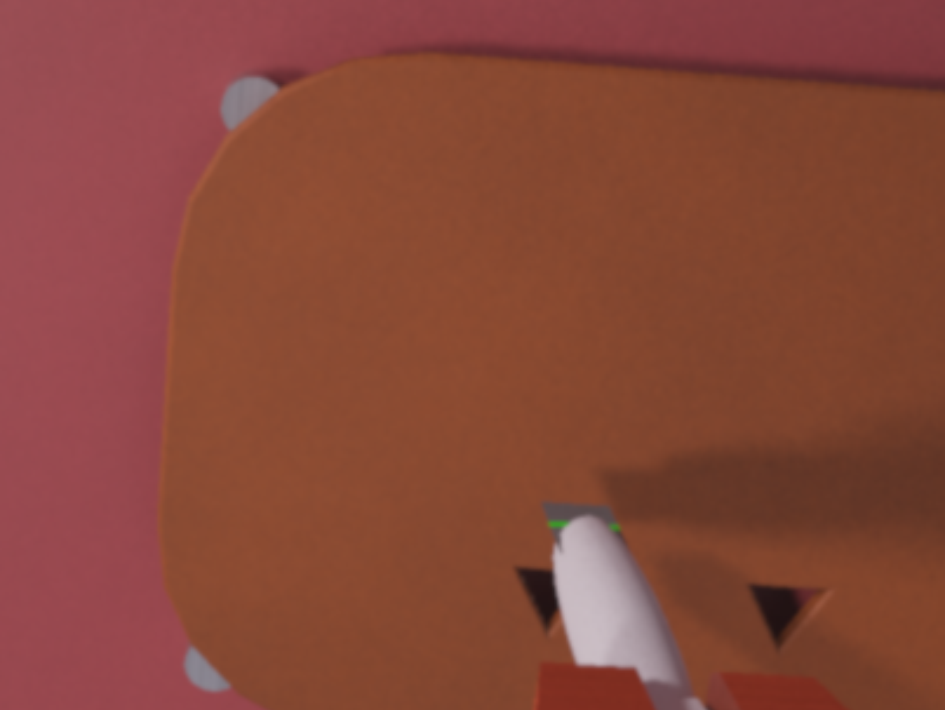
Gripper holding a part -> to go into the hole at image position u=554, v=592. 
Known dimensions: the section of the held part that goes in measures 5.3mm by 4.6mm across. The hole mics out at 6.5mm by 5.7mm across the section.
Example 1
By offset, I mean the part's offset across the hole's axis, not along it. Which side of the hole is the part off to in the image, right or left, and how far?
Right, 3.2 mm

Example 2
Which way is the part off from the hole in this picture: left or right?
right

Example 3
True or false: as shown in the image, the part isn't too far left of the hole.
True

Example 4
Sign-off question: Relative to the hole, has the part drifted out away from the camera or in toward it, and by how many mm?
In toward the camera, 8.8 mm

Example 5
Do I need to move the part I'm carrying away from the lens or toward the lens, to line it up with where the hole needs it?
I need to move it away from the lens.

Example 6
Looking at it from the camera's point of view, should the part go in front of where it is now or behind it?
behind

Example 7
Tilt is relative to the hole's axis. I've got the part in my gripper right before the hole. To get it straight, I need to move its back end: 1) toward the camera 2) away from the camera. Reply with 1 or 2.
1

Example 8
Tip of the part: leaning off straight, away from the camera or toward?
Toward

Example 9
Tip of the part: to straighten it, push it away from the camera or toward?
Away
